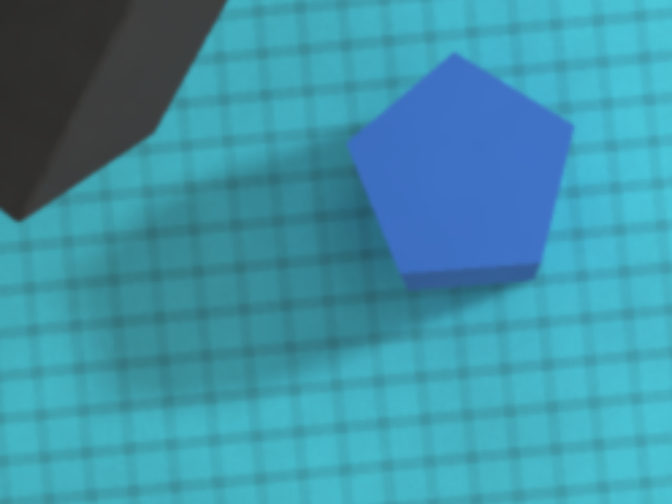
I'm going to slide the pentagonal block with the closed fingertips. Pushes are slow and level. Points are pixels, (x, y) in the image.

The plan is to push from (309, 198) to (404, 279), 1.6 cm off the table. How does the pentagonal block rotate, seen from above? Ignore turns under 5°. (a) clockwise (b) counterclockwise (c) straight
b
